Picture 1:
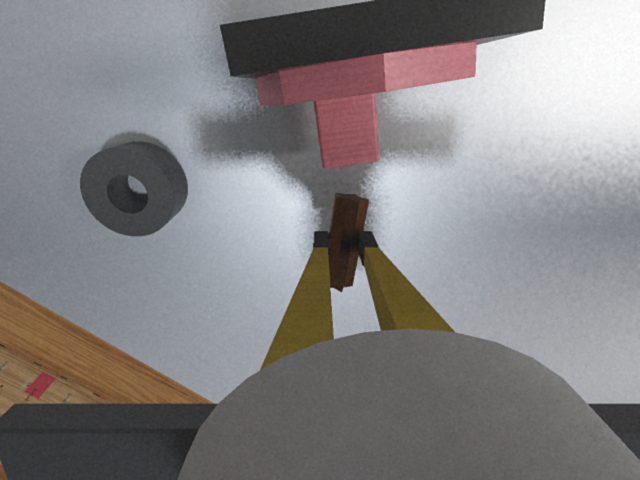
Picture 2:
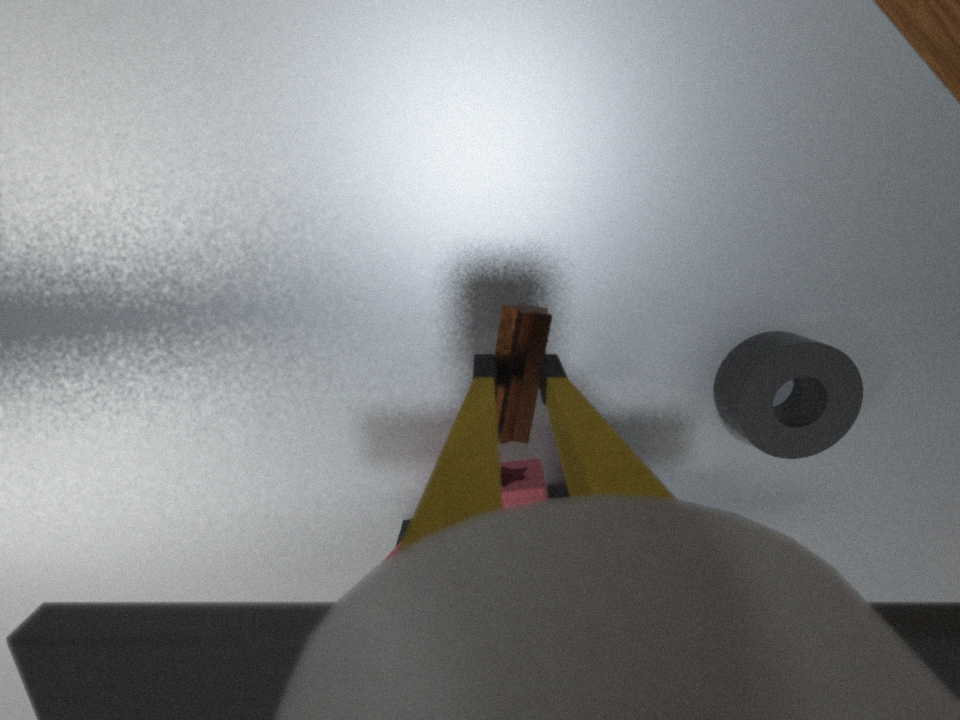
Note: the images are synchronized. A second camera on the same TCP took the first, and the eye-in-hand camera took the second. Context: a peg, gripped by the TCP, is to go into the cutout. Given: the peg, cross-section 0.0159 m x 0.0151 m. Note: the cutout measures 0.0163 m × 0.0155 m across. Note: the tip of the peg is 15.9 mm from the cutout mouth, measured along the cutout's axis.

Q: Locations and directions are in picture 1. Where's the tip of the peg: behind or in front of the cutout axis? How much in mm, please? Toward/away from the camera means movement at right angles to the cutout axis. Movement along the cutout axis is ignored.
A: in front, 1.7 mm
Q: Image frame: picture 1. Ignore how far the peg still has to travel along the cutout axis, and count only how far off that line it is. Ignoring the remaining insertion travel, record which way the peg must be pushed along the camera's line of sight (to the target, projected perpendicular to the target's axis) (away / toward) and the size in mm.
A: Away, 1.7 mm
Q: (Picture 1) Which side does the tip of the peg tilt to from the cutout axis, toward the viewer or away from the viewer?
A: away
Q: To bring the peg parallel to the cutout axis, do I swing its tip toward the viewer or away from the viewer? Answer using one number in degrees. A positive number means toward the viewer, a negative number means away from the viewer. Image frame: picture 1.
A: +5
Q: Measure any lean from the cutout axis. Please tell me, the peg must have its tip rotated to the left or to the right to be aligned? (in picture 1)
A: To the left.
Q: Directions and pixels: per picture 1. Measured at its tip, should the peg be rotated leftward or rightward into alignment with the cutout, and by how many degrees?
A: Leftward, 16°
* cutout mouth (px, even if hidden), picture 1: [349, 160]
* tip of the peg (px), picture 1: [350, 196]
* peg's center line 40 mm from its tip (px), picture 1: [336, 277]
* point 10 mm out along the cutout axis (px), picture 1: [351, 182]
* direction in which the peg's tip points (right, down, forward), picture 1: [0.14, -0.93, -0.34]
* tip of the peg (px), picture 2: [507, 434]
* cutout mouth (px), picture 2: [510, 475]
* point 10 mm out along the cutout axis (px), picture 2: [506, 449]
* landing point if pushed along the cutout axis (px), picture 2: [513, 477]
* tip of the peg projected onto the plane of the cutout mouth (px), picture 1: [347, 161]
